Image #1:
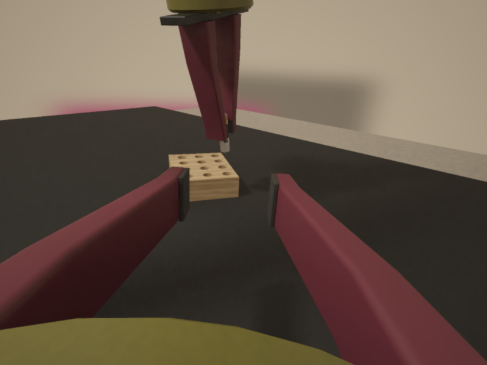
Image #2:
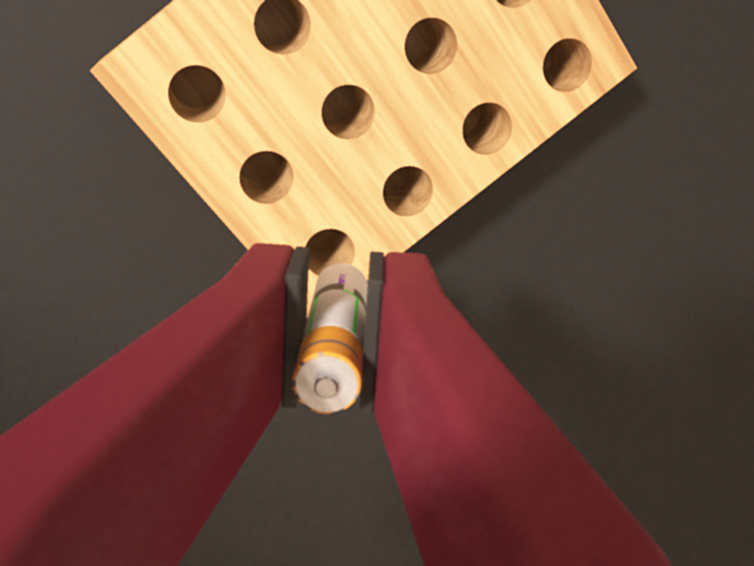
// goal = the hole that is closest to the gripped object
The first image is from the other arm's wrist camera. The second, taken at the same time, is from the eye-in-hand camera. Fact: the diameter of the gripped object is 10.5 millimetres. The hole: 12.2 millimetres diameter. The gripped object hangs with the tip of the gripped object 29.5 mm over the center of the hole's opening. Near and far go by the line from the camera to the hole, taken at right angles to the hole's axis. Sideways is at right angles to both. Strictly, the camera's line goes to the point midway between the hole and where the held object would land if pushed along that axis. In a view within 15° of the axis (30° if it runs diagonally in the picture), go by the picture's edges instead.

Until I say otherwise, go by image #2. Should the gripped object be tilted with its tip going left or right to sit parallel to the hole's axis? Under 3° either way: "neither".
left
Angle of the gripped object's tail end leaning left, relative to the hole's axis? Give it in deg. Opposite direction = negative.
11
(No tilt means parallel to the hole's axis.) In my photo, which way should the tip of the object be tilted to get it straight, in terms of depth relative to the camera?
Toward the camera
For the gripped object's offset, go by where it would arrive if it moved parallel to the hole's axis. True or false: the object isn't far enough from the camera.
True
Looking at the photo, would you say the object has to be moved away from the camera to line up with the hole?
Yes
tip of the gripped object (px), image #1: (225, 150)
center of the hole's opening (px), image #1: (227, 173)
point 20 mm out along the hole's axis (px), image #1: (227, 157)
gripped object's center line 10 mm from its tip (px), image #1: (224, 142)
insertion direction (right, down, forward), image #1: [-0.05, 0.92, 0.39]
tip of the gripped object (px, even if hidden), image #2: (341, 287)
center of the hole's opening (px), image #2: (329, 253)
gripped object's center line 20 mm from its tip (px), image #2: (336, 324)
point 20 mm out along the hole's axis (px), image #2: (344, 281)
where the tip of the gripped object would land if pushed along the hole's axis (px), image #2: (320, 244)
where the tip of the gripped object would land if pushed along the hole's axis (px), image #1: (224, 173)
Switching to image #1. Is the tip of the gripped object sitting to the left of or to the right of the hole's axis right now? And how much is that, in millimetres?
3.0 mm left
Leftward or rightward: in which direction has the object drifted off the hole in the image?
Leftward
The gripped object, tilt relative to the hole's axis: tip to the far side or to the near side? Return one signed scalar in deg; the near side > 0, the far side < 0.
-12
